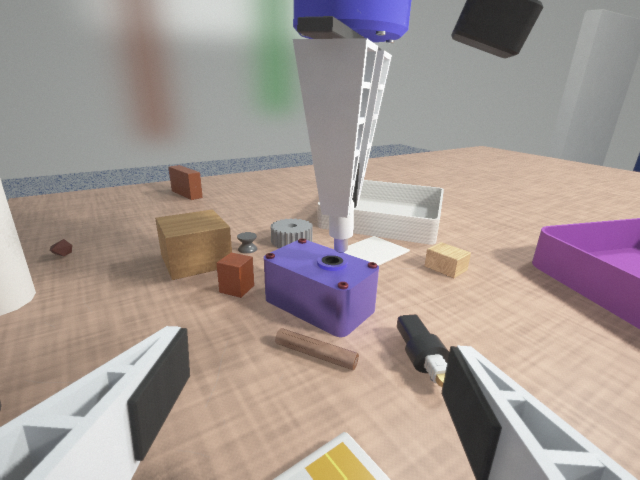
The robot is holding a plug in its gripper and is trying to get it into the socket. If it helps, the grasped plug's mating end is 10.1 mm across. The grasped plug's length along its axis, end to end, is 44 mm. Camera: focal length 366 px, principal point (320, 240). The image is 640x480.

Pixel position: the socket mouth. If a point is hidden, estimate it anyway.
(332, 260)

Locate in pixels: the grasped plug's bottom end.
(340, 250)

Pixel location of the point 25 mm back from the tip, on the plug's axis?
(341, 219)

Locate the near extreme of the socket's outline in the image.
(332, 263)

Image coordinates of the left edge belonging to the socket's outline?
(324, 259)

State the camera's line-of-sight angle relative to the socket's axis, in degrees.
63 deg

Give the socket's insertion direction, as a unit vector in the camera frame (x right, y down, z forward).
[-0.02, 0.92, 0.40]

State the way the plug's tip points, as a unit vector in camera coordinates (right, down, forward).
[0.02, 0.87, 0.50]

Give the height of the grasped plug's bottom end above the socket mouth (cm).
0.6 cm

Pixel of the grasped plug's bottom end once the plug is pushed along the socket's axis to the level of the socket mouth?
(340, 257)

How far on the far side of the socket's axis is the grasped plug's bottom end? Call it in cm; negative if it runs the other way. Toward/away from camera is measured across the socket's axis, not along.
0.5

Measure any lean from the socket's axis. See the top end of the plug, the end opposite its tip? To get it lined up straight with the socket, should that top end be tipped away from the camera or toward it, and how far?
Away from the camera, 7 degrees.

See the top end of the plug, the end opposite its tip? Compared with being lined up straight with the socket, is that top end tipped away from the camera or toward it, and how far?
Toward the camera, 7 degrees.
